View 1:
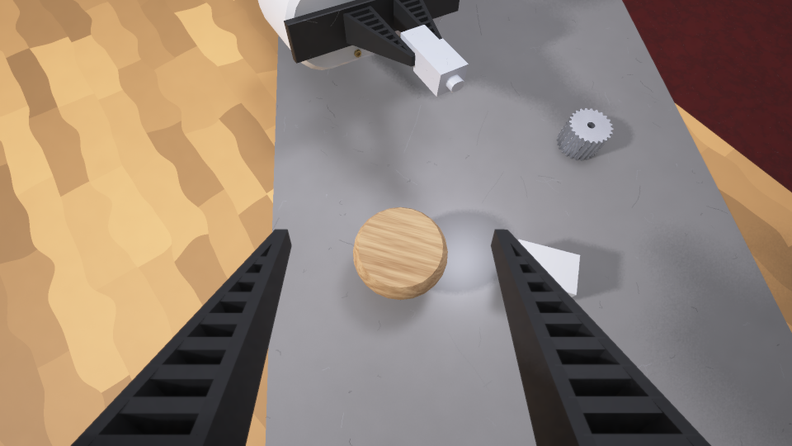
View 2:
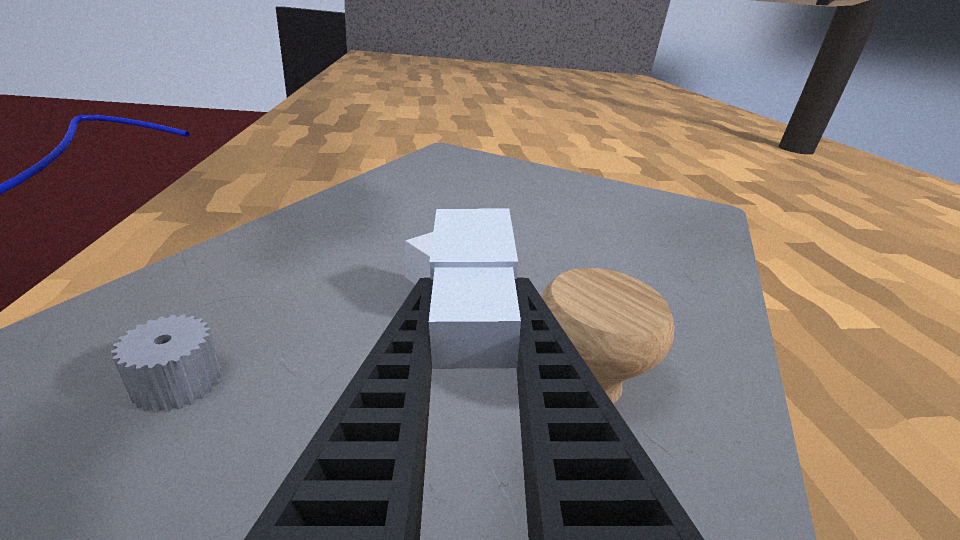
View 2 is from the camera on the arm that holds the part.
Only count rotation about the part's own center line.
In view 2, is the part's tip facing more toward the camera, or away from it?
Away
